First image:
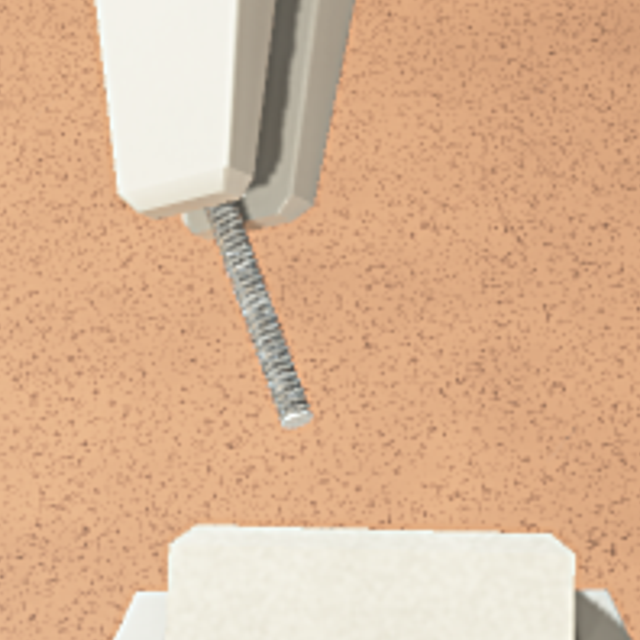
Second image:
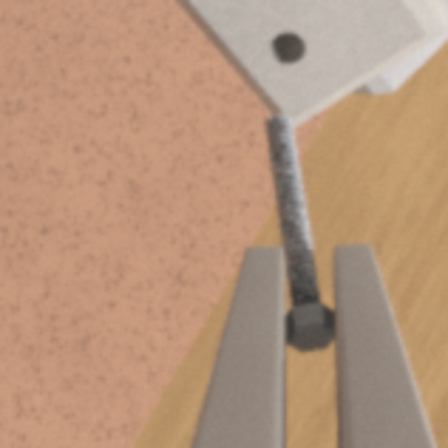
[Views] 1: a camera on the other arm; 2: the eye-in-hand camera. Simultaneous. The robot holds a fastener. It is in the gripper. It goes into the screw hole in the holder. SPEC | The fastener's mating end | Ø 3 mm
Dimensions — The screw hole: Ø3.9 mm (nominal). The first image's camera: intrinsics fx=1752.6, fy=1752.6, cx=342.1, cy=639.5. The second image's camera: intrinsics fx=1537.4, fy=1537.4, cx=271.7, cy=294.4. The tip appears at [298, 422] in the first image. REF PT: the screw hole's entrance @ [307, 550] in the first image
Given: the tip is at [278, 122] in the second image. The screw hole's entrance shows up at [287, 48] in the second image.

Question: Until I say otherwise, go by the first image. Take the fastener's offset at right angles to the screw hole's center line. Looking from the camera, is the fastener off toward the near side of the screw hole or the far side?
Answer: Far side
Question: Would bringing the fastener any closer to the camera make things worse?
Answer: No
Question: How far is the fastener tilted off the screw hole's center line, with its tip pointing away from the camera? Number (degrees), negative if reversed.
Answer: -9
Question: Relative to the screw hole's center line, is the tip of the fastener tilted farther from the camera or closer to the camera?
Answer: Closer
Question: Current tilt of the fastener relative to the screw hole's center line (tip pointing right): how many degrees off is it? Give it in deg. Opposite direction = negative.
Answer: +21
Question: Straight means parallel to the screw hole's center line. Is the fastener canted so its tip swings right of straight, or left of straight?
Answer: Right
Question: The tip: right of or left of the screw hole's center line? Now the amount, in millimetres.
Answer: Left, 1 mm
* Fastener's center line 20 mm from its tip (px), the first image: [225, 220]
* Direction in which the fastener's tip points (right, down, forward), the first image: [0.33, 0.92, -0.21]
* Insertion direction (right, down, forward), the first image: [-0.03, 1.00, -0.08]
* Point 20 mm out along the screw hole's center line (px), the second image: [287, 145]
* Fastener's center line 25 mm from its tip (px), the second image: [310, 329]
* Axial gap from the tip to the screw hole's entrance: 11 mm
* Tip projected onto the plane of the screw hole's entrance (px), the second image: [278, 68]
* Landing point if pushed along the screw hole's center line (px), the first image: [293, 553]
